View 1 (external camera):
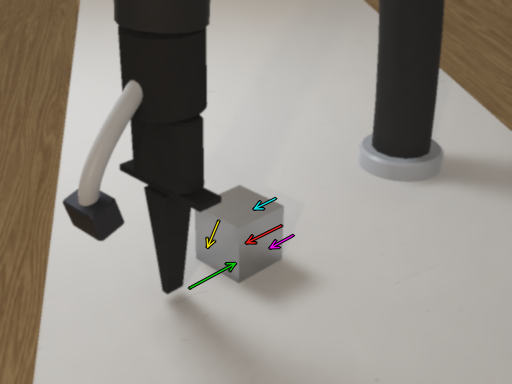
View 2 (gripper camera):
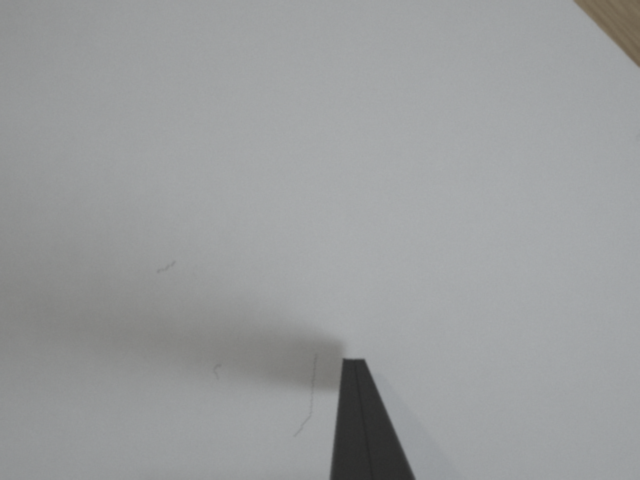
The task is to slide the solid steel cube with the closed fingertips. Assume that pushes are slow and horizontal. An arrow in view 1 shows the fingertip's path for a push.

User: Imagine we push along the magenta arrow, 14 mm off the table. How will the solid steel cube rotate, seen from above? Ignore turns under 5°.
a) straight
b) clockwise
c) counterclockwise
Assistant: b

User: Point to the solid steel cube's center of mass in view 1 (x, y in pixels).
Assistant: (239, 232)
